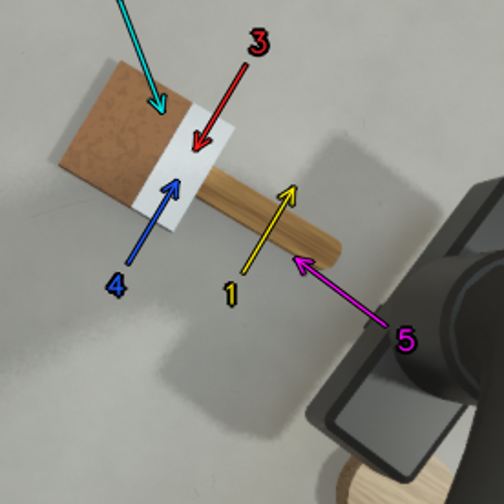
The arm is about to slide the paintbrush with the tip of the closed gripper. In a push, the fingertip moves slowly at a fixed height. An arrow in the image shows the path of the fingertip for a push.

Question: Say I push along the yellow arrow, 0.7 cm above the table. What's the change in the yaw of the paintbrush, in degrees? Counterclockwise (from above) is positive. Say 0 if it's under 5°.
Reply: 27
